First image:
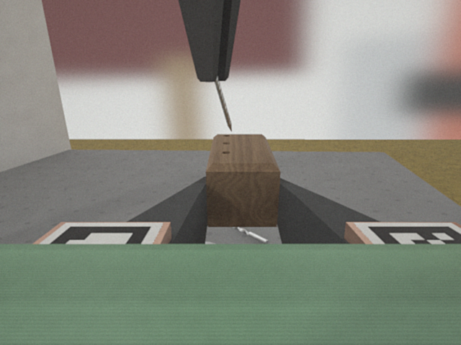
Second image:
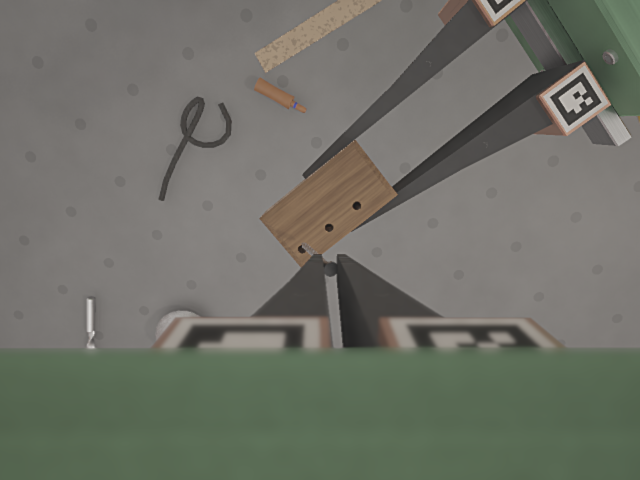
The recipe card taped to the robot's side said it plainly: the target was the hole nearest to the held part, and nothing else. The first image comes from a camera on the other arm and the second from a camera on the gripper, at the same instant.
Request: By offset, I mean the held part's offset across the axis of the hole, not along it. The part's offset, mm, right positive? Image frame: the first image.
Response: 2.2 mm
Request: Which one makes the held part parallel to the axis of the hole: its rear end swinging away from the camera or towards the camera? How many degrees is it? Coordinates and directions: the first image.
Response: 13 degrees away
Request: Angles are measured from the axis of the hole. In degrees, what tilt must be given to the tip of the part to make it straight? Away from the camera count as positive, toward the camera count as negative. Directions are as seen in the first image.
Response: -13°
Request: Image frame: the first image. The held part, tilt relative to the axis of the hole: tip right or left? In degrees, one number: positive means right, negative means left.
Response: 15
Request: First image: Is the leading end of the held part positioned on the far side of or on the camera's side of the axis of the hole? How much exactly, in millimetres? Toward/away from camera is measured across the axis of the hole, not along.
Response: 2.0 mm to the camera's side
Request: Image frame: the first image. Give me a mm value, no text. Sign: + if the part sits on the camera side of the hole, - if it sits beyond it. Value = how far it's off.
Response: 2.0
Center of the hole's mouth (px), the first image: [226, 135]
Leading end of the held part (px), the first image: [231, 131]
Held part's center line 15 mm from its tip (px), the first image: [222, 102]
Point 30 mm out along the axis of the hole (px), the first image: [226, 69]
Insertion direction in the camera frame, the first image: [0.00, 0.93, 0.37]
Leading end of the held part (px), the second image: [302, 243]
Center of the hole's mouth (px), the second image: [302, 249]
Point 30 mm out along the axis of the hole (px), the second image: [299, 271]
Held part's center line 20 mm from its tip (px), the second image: [319, 259]
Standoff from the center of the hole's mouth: 2.4 mm
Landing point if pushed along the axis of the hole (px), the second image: [302, 241]
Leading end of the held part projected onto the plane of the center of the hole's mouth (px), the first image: [231, 136]
